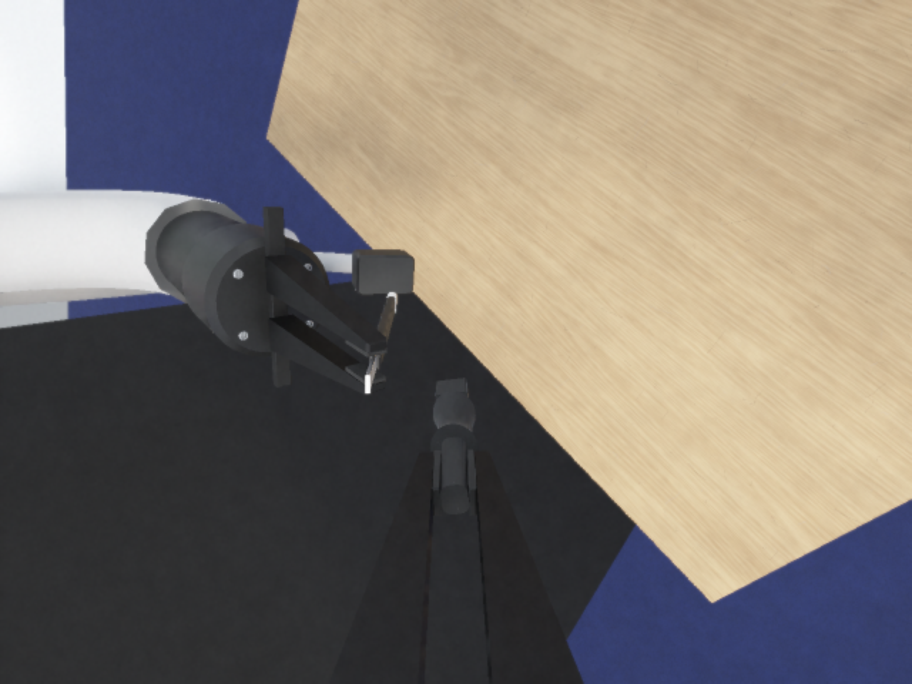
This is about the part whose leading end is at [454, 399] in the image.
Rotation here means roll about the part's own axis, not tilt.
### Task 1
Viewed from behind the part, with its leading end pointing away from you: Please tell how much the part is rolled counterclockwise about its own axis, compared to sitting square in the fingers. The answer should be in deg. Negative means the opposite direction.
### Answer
6
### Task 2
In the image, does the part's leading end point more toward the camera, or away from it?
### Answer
Away
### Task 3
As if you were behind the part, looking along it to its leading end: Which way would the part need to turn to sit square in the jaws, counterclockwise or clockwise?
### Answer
Clockwise
